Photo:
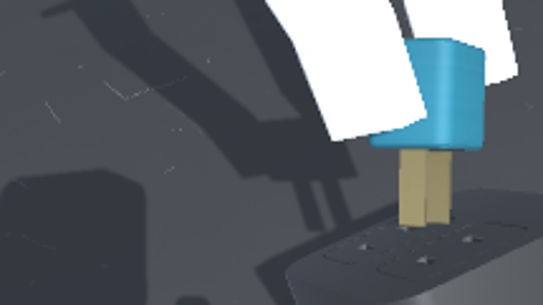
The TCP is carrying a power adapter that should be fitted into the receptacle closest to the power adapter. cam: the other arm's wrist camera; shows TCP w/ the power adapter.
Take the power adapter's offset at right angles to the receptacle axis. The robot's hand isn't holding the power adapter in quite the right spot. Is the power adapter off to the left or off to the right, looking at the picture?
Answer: It's off to the left.

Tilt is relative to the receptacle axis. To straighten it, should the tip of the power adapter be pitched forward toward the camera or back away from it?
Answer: The tip should be pitched back away from the camera.

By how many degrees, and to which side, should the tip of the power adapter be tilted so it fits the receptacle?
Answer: 18.6° to the right
